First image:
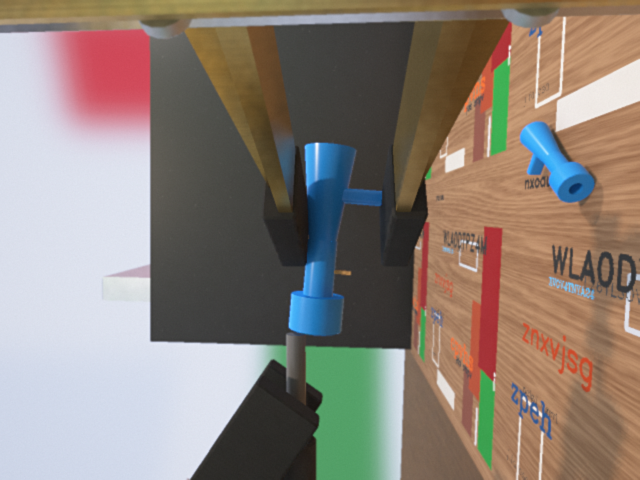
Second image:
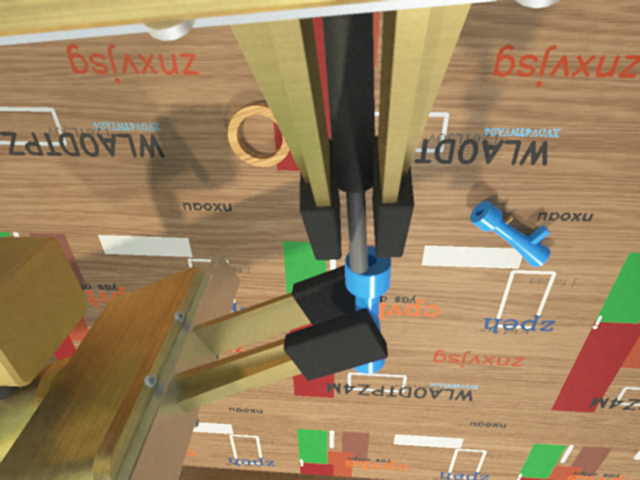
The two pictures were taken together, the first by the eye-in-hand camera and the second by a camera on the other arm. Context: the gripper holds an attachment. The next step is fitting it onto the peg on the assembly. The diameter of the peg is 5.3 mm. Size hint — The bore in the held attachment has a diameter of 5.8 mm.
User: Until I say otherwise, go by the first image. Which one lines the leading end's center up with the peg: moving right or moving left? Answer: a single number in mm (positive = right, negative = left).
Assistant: -5.3
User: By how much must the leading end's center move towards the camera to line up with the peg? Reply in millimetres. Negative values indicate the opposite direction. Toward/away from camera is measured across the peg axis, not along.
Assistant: 2.5
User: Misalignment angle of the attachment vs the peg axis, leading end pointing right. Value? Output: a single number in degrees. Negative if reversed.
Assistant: -5
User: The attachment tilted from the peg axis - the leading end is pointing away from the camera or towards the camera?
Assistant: away
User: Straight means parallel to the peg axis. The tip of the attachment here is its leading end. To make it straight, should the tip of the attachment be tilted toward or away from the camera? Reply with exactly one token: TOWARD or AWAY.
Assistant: TOWARD
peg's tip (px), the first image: [296, 334]
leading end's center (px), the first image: [314, 329]
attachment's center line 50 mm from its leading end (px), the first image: [330, 151]
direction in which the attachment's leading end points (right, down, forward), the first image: [-0.09, 1.00, 0.02]
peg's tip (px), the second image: [359, 268]
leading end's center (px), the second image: [368, 260]
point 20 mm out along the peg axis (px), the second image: [361, 316]
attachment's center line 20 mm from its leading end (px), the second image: [367, 303]
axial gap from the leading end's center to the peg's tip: 0.8 mm
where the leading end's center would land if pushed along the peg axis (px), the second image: [368, 258]
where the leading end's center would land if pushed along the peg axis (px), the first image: [315, 332]
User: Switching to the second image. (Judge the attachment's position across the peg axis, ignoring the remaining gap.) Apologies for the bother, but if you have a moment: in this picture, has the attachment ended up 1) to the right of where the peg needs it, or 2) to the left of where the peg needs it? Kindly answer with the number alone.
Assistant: 1
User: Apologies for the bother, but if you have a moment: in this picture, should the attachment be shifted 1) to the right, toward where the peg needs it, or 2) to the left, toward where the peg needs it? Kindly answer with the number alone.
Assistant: 2
